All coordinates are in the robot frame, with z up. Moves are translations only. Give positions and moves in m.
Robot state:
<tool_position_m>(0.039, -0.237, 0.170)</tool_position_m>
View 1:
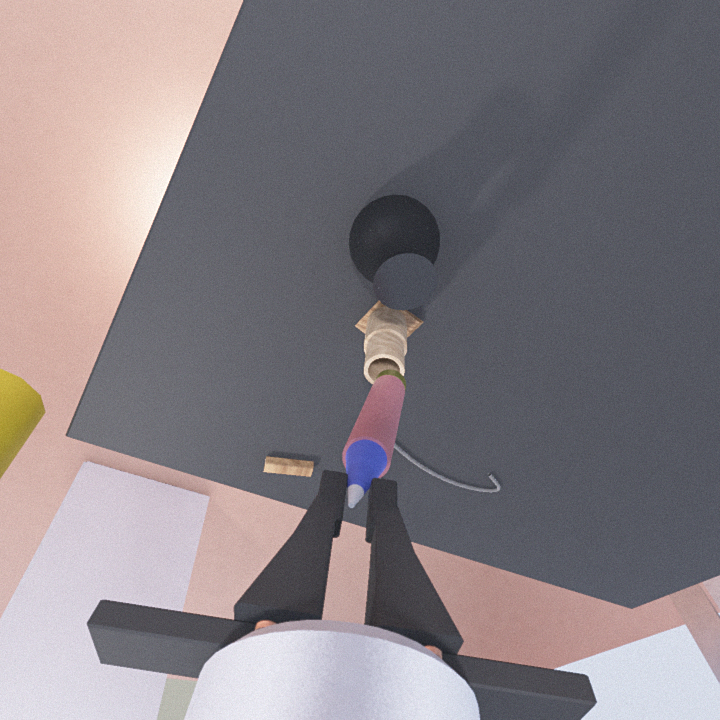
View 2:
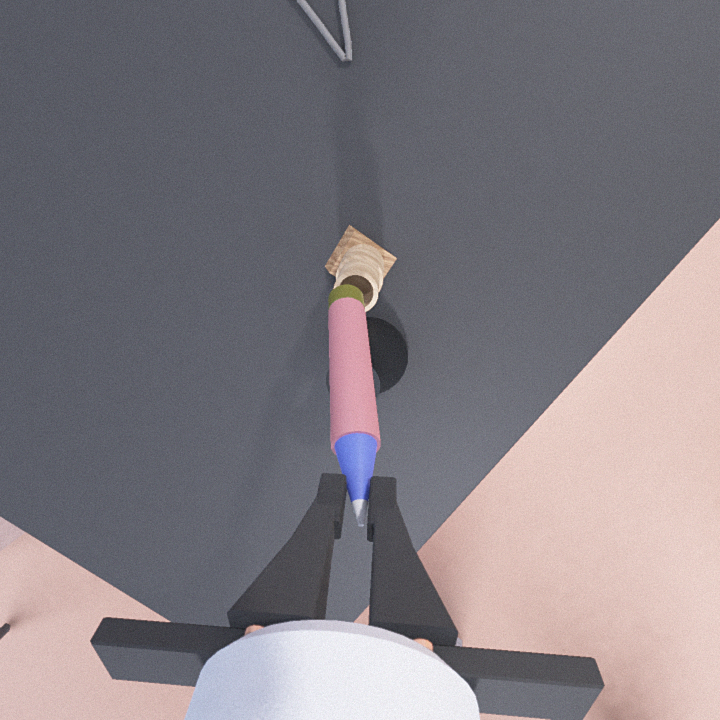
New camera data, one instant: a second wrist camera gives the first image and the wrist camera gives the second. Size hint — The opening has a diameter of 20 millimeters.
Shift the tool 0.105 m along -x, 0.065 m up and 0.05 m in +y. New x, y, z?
(-0.066, -0.187, 0.235)
